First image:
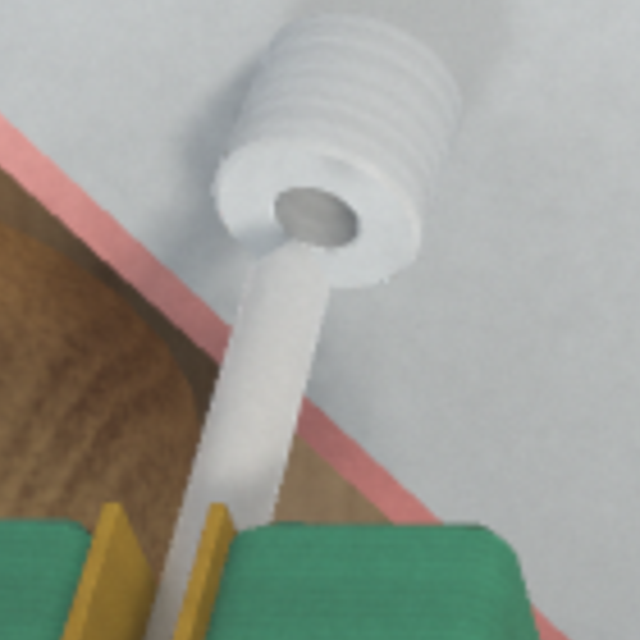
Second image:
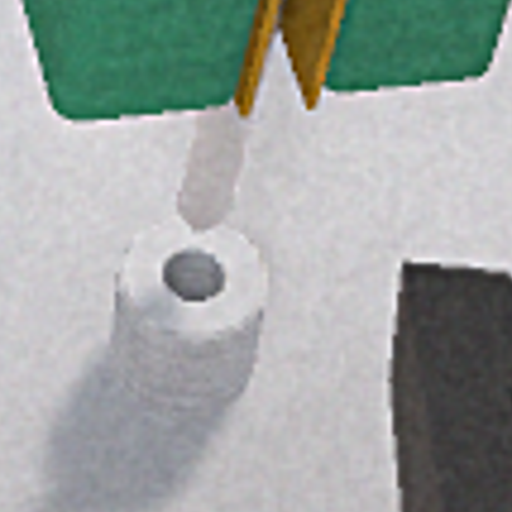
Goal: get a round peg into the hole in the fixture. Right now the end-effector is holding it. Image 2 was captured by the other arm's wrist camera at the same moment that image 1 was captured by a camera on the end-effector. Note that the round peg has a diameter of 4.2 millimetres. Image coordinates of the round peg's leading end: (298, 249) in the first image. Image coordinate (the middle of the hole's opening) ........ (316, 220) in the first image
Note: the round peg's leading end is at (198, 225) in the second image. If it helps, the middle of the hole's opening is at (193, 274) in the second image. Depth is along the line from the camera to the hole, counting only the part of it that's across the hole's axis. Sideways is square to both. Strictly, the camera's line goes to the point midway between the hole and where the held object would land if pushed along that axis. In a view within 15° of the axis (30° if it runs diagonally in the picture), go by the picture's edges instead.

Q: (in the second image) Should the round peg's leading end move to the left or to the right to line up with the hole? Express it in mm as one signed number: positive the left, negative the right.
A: -0.2
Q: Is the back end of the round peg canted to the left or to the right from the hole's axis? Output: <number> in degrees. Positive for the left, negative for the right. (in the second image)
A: -4
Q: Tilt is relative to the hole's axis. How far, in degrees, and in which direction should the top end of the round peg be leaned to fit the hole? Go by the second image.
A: 4° to the left
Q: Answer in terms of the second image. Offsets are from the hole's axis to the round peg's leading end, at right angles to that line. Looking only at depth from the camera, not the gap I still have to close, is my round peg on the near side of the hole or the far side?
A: It's on the far side.
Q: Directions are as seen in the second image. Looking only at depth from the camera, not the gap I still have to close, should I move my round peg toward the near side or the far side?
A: Toward the near side.
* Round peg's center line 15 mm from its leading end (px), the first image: (239, 464)
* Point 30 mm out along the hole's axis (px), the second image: (231, 19)
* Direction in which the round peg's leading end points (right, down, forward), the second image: [-0.16, 0.74, 0.65]
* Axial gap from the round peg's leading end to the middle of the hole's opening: 3.8 mm
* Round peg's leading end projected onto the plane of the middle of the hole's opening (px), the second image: (193, 256)
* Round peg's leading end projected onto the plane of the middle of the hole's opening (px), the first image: (316, 199)
